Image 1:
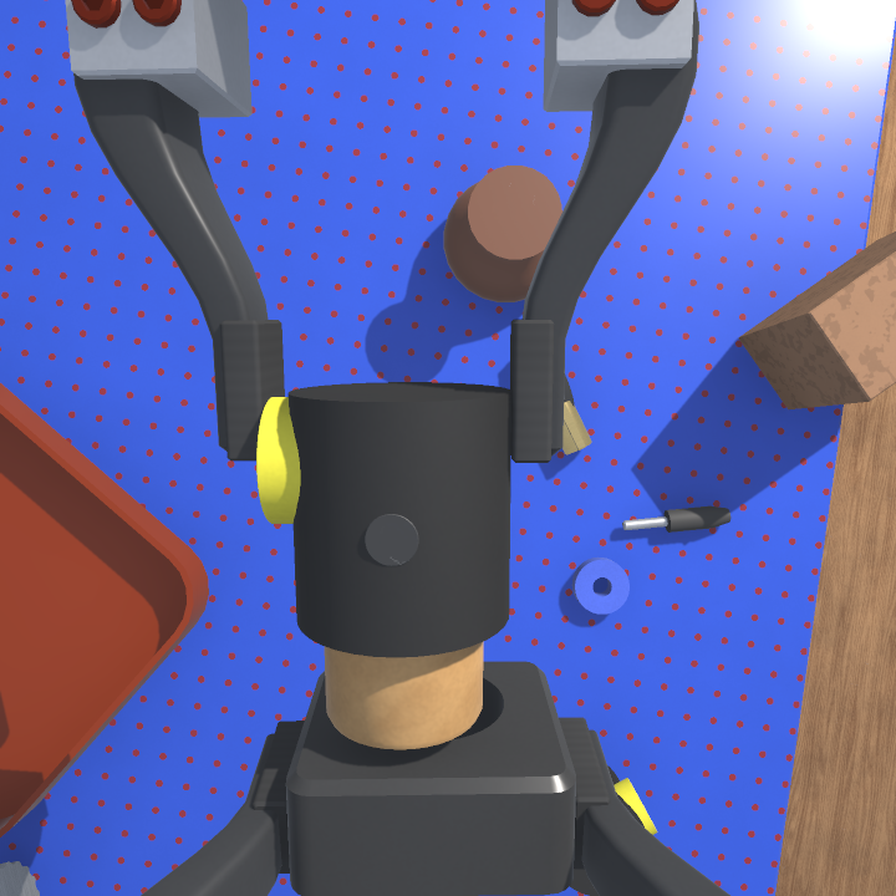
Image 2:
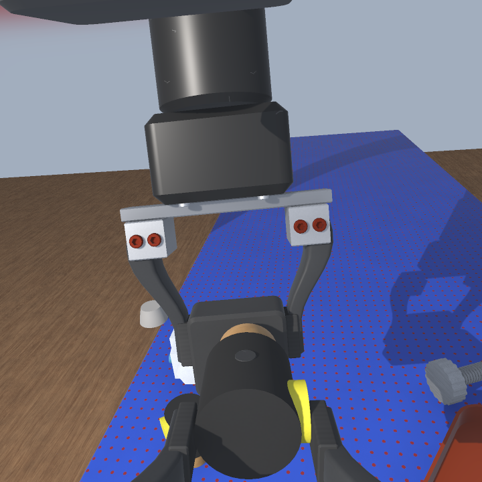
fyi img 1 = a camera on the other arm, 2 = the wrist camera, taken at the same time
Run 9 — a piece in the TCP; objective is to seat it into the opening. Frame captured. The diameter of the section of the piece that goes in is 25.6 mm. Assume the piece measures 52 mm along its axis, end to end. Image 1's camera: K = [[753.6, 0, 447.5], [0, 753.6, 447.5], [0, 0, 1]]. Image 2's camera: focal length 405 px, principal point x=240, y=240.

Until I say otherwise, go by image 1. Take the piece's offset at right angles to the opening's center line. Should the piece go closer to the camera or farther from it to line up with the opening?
Farther
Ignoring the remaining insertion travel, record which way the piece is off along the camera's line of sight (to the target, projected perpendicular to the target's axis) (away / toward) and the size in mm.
Toward, 9.8 mm
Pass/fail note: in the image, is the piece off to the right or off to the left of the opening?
Off to the left
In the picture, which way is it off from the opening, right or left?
left
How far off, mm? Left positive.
4.5 mm
